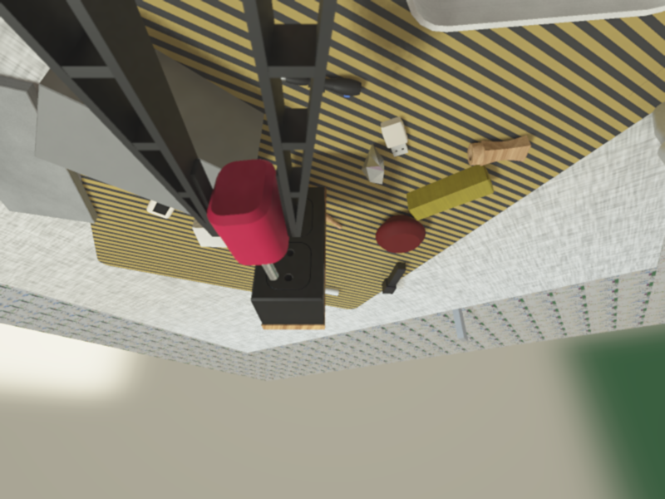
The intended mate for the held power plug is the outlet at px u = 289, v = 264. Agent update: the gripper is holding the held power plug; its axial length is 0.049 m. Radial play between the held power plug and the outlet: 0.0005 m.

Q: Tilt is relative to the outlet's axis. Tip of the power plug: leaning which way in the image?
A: Right
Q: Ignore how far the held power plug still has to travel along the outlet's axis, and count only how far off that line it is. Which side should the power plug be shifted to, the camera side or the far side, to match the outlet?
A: The far side, 29.6 mm.
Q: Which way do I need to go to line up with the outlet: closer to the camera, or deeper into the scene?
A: Deeper into the scene.
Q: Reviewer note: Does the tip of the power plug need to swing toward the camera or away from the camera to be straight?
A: The tip needs to swing 5° away from the camera.
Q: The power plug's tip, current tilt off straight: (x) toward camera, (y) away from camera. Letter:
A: x
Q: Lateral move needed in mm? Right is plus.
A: 6.3 mm
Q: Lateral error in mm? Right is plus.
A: -6.3 mm
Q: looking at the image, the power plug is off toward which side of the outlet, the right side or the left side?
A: the left side
